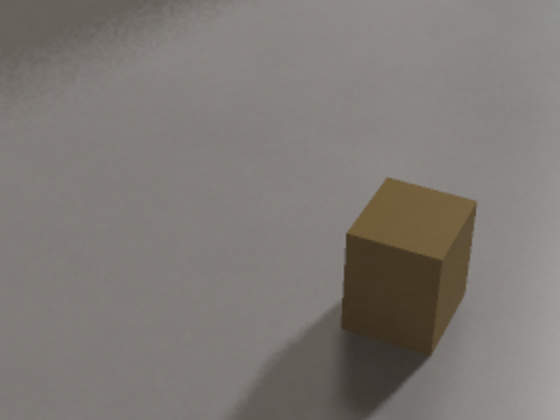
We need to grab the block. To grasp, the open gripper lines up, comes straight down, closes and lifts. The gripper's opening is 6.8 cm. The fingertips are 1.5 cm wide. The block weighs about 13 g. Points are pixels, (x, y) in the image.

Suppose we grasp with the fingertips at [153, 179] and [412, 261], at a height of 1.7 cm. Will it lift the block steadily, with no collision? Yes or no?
No
